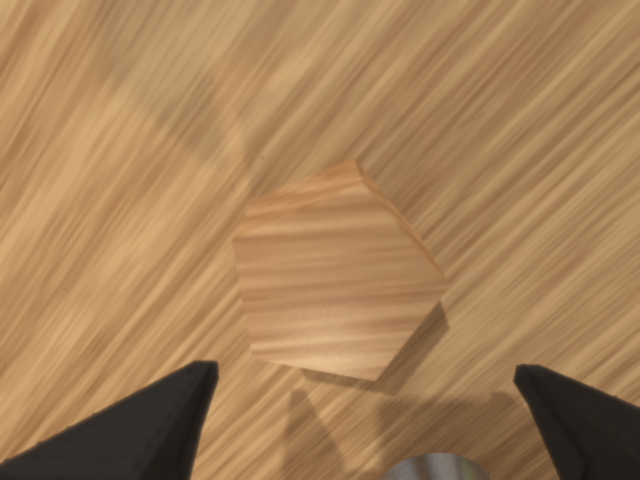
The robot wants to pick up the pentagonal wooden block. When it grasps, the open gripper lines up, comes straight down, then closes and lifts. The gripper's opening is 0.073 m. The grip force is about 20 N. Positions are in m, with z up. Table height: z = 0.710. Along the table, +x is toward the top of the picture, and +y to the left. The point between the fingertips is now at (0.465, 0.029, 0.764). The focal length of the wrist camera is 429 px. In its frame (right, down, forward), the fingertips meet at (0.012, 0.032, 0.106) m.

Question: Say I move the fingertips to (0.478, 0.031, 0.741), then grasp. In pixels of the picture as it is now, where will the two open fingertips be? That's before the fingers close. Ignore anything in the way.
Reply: (225, 280) and (480, 284)

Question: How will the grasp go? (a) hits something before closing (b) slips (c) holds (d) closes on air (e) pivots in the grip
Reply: c
